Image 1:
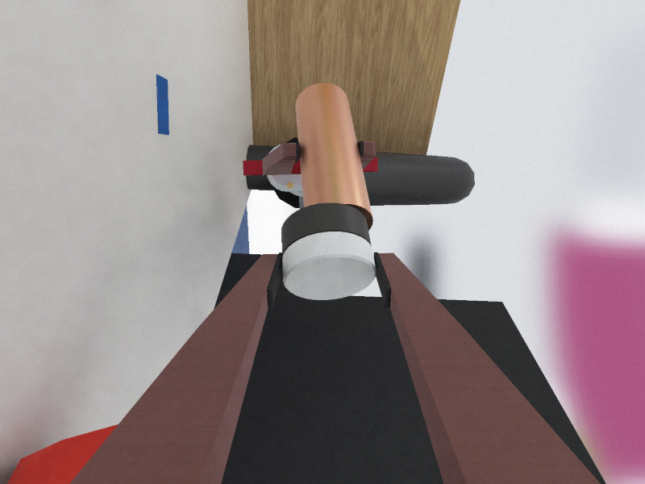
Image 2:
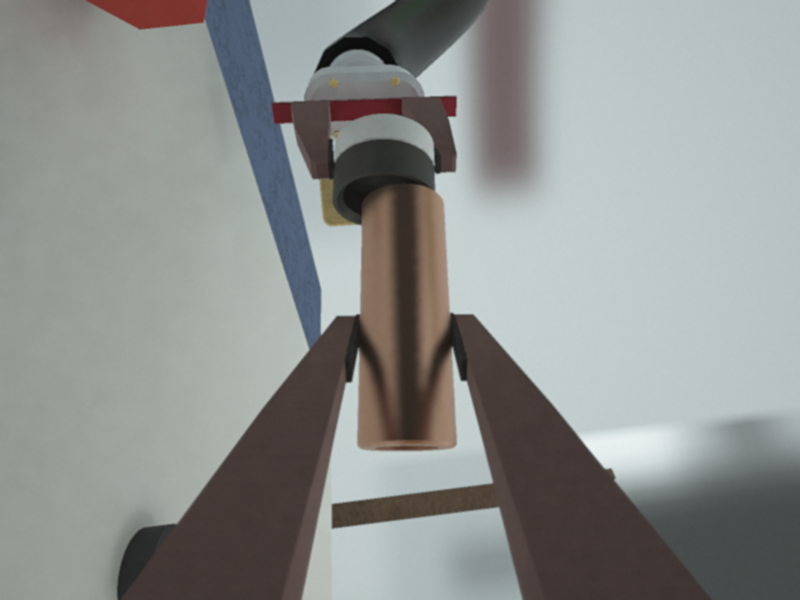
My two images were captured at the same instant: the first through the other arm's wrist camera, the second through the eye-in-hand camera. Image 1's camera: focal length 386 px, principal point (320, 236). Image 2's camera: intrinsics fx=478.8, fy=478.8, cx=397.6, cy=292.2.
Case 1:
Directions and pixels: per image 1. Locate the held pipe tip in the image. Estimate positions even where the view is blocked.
(339, 225)
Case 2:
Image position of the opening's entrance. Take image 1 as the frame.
(324, 230)
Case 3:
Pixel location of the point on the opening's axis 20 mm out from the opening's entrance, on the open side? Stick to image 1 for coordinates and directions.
(320, 194)
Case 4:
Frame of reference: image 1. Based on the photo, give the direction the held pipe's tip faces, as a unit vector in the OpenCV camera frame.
[0.09, 0.82, -0.56]
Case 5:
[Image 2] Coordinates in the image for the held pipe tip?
(403, 207)
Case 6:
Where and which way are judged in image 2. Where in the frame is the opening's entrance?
(384, 203)
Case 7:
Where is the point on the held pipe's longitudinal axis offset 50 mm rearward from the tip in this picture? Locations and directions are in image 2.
(405, 345)
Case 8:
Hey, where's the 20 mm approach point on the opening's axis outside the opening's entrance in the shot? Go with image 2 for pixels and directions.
(384, 254)
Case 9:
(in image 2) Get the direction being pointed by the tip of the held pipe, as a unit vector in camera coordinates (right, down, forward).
[-0.01, -0.93, 0.38]
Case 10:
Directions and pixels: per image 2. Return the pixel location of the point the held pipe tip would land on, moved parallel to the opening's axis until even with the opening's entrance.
(403, 203)
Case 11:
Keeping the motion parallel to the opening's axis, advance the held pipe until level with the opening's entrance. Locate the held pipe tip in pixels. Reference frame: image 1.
(339, 228)
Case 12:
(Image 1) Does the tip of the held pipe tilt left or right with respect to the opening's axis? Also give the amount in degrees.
0°
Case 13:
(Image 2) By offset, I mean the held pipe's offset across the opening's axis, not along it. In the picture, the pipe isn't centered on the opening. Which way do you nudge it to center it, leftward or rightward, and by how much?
Leftward, 6.6 mm
